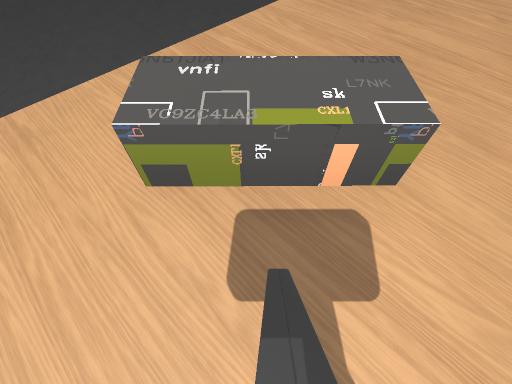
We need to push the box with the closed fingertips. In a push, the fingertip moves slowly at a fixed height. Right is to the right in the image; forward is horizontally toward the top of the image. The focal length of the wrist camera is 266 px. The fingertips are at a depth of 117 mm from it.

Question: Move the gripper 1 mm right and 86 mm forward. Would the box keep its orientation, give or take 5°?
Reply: Yes

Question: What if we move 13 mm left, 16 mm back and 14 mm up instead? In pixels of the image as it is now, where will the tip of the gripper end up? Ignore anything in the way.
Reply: [247, 306]

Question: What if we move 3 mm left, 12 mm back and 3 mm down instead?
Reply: [270, 303]

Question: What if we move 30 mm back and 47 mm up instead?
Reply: [298, 338]
